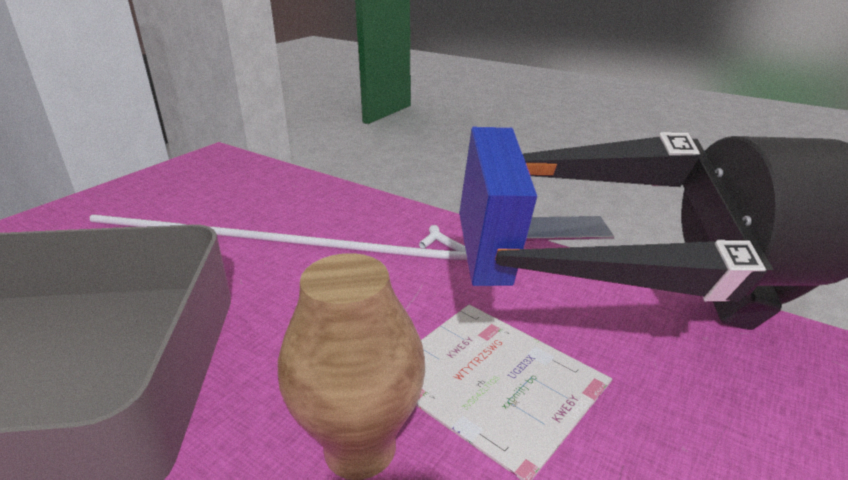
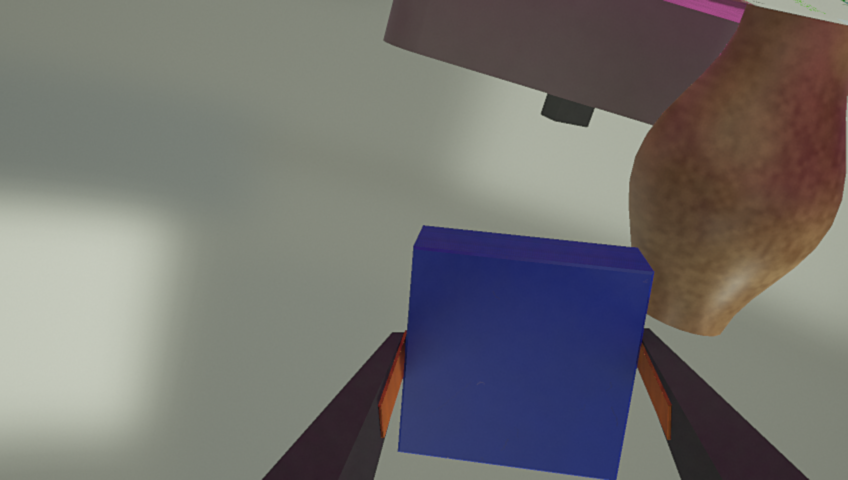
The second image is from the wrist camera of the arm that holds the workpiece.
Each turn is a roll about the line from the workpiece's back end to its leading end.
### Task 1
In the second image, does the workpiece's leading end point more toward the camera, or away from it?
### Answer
away
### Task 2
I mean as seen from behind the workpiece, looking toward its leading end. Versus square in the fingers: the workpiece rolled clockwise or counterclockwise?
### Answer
clockwise
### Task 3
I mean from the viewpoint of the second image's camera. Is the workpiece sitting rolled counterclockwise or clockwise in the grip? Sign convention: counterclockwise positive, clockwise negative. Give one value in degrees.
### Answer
-8.2
